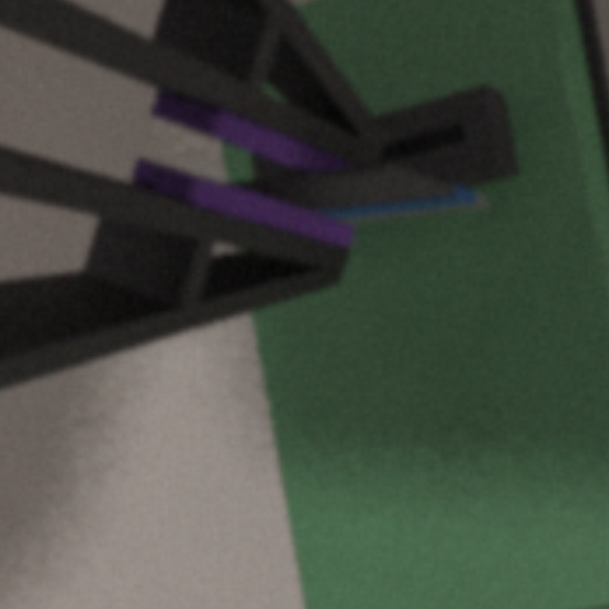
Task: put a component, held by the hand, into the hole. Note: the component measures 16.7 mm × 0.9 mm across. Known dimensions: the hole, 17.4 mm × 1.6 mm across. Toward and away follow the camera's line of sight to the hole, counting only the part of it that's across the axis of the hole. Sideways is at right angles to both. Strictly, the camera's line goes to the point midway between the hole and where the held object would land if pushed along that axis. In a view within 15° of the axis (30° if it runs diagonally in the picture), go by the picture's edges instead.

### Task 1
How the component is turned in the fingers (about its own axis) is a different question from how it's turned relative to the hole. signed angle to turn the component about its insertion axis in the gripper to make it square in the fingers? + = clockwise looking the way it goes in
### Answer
+24°

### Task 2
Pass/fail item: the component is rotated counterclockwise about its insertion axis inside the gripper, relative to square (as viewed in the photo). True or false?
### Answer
True

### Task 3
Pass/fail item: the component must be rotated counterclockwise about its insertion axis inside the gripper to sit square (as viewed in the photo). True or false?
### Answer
False

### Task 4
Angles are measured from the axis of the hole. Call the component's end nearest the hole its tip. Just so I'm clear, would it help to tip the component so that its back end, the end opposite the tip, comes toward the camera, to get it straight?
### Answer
No

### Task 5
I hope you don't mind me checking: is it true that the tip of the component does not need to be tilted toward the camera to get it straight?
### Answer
No

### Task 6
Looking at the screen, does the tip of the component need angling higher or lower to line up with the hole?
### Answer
Lower

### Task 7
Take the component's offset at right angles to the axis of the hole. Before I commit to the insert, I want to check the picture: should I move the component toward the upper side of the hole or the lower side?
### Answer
Move it toward the upper side in the picture.

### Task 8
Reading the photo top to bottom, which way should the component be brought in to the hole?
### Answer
Toward the top

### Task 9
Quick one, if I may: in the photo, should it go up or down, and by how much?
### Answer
Up, 3.8 mm

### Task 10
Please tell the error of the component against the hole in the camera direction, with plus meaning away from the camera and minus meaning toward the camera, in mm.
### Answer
-4.8 mm

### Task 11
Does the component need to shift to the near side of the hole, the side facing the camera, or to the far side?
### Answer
far

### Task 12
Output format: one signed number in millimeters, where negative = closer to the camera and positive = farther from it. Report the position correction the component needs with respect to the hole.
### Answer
4.8

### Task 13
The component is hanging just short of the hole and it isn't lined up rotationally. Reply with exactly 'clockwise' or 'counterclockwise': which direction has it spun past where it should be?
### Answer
clockwise
